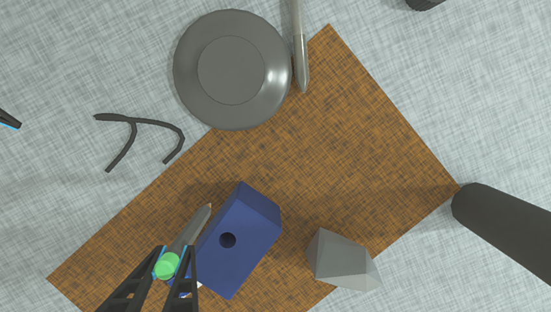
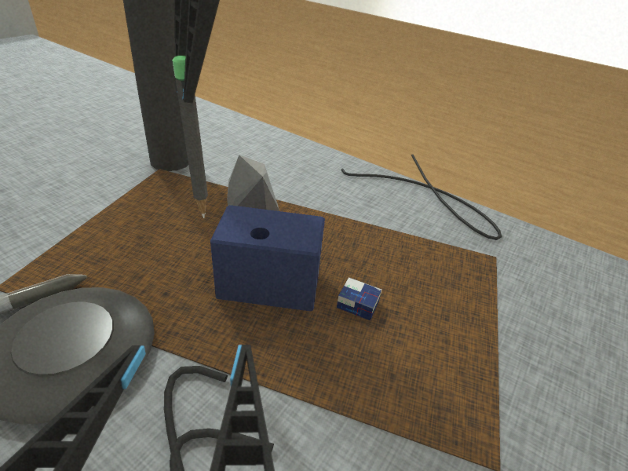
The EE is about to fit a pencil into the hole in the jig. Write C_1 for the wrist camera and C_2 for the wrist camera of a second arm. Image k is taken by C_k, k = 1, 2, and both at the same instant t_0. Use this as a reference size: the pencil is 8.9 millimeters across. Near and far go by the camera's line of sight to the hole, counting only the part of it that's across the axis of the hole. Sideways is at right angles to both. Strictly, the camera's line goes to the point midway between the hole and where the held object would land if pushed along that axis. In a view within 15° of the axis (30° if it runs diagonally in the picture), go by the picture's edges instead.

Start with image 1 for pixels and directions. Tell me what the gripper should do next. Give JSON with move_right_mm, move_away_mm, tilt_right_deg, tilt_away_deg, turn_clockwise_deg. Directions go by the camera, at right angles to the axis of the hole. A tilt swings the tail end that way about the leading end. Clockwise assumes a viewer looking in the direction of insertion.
{"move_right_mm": 23.0, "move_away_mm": 37.7, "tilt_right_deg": 2, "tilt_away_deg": 1, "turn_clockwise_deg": 0}
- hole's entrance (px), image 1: (227,240)
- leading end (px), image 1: (210,203)
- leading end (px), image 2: (203,217)
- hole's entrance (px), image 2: (259,233)
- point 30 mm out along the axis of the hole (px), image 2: (259,200)
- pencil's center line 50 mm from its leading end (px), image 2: (194,150)
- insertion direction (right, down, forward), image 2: [-0.08, 0.79, 0.61]
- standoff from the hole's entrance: 32.5 mm
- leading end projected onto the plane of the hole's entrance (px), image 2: (207,254)
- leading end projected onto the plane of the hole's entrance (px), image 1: (217,191)
